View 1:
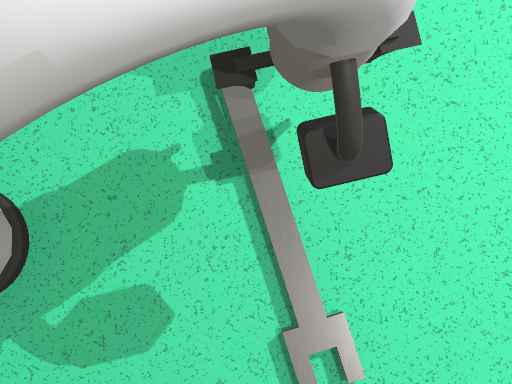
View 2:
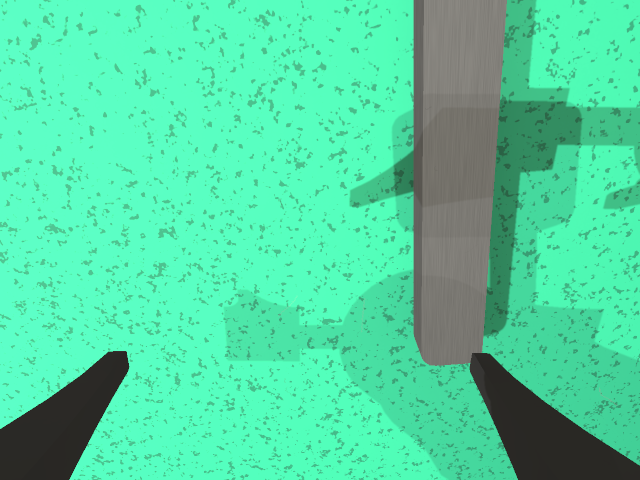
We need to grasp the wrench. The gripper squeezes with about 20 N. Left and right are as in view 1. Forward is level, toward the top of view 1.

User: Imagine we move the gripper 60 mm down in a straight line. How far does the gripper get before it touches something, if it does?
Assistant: About 48 mm
